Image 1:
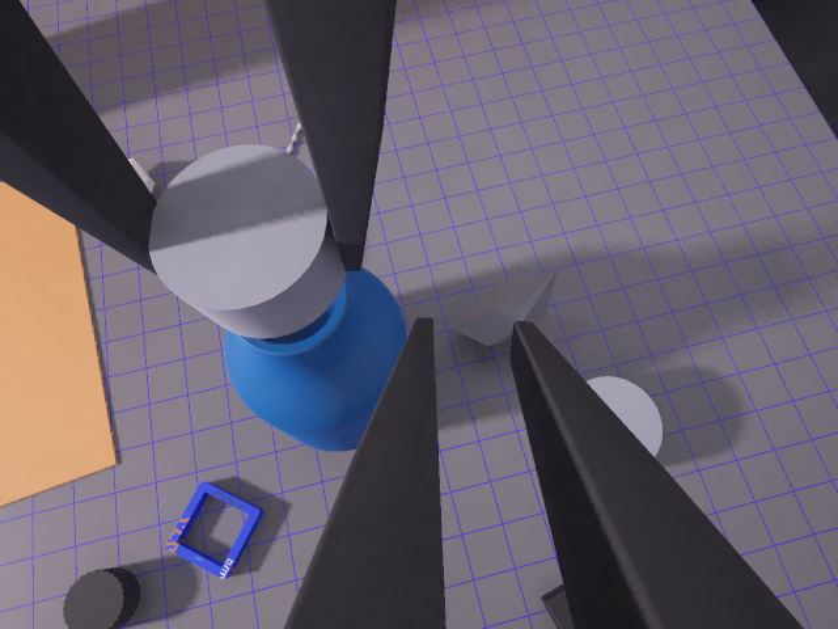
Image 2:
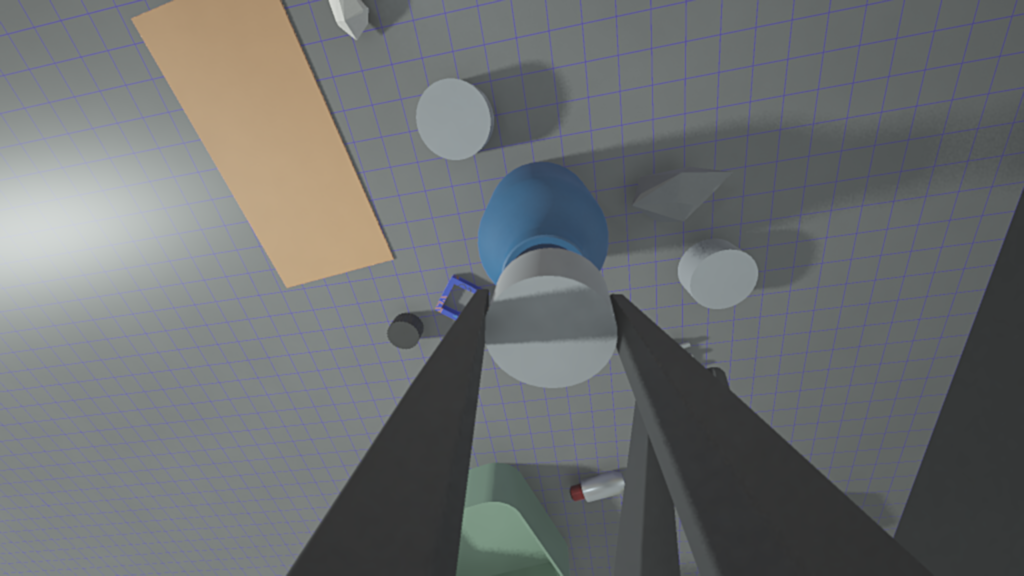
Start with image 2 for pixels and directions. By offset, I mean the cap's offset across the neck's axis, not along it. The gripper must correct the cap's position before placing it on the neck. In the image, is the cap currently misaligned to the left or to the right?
To the right
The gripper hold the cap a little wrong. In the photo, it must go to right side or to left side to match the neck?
Left side
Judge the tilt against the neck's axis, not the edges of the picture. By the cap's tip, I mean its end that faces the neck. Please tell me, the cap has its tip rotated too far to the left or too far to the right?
Too far to the right.
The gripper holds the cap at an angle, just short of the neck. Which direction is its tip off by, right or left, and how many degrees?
Right, 4 degrees
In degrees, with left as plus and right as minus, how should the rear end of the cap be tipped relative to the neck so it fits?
-4°
